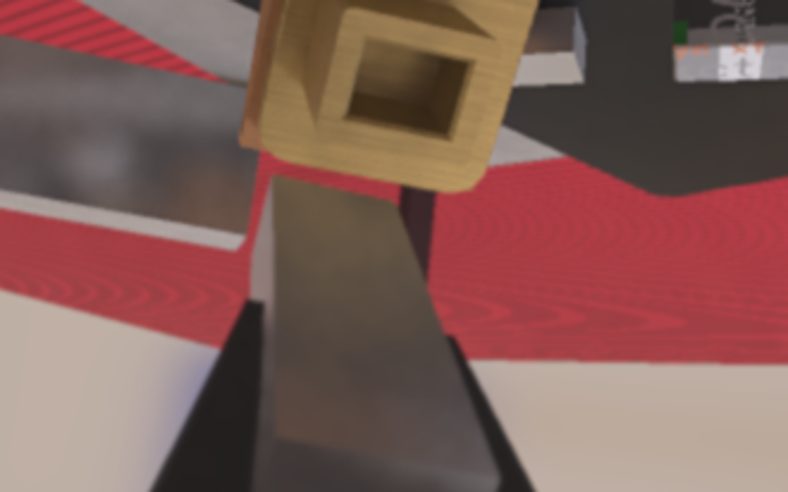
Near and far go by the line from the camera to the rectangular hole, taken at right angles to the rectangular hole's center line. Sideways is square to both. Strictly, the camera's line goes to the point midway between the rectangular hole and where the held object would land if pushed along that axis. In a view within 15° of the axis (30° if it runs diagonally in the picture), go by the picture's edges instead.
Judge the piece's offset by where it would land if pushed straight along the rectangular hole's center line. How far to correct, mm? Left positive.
-25.3 mm

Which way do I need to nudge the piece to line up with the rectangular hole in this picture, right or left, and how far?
Right, 25.3 mm

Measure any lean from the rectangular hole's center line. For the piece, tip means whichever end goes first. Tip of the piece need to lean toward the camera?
Yes

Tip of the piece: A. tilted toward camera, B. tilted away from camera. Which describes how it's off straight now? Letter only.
B

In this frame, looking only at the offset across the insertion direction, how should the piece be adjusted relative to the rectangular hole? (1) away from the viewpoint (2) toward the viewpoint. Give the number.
2
